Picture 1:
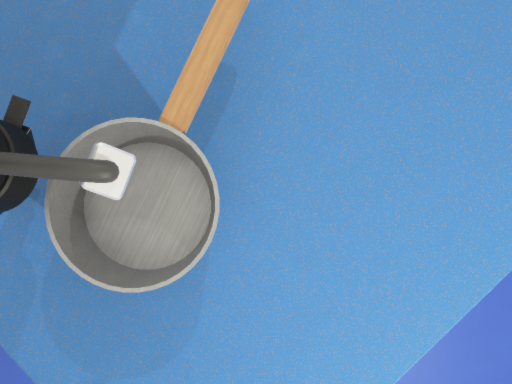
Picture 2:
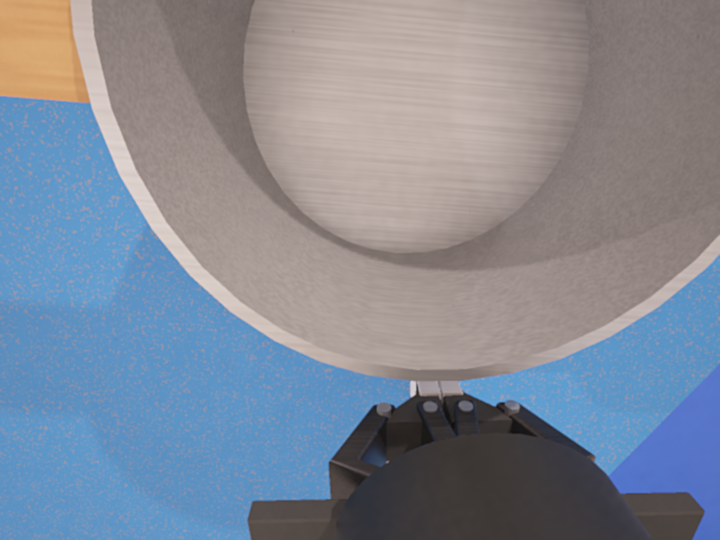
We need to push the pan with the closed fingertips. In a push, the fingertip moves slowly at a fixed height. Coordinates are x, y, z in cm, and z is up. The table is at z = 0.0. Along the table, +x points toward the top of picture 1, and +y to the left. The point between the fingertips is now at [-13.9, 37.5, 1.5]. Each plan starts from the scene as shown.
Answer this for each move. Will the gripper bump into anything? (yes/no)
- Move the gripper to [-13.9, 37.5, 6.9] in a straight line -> no
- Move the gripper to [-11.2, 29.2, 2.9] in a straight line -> yes
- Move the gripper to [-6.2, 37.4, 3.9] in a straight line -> no
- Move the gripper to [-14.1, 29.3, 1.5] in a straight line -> yes
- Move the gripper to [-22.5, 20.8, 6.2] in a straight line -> yes
